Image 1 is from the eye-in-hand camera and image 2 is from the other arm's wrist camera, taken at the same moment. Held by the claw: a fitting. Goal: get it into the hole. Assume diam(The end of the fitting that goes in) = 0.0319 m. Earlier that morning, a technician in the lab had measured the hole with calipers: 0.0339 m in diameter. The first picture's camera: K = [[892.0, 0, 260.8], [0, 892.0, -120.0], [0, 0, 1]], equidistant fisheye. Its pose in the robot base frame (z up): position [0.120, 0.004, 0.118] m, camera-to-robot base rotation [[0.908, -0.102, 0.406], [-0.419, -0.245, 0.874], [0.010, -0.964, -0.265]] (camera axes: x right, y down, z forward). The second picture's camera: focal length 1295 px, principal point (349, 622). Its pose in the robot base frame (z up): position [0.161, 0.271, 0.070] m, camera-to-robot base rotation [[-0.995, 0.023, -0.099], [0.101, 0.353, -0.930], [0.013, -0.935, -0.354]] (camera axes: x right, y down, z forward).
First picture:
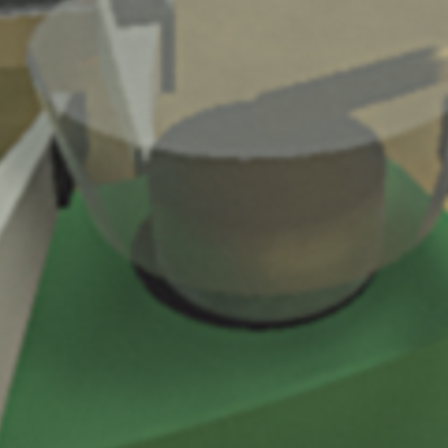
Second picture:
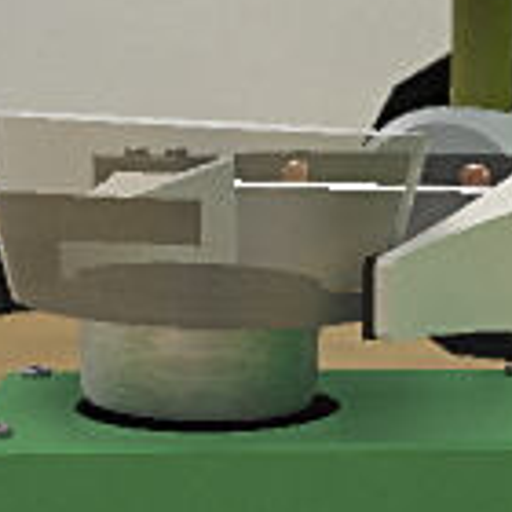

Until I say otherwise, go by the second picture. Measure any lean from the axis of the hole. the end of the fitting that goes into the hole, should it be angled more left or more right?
right

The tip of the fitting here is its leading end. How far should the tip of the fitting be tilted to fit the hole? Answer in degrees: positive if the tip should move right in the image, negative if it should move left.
+2.0°

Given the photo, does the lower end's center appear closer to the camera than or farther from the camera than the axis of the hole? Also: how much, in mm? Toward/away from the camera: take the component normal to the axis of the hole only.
Farther, 2.1 mm

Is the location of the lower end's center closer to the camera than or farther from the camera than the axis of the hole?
Farther

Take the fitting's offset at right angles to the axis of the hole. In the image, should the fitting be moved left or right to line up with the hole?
Right

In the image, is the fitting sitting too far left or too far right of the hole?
Left
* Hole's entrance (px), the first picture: (254, 247)
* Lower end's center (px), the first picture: (269, 248)
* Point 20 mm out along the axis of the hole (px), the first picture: (256, 130)
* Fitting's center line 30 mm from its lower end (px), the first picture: (262, 63)
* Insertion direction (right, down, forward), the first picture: [-0.01, 0.96, 0.27]
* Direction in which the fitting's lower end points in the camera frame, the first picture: [0.03, 0.96, 0.26]
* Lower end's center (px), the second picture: (199, 396)
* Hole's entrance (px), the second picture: (208, 404)
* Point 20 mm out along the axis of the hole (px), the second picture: (205, 250)
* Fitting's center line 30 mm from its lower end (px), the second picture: (201, 162)
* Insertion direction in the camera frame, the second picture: [-0.01, 0.94, 0.35]
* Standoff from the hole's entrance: 0.8 mm
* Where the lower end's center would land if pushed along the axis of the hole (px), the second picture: (199, 401)
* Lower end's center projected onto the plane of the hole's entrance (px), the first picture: (268, 252)

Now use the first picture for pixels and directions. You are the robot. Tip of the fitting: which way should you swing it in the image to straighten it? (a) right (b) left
b
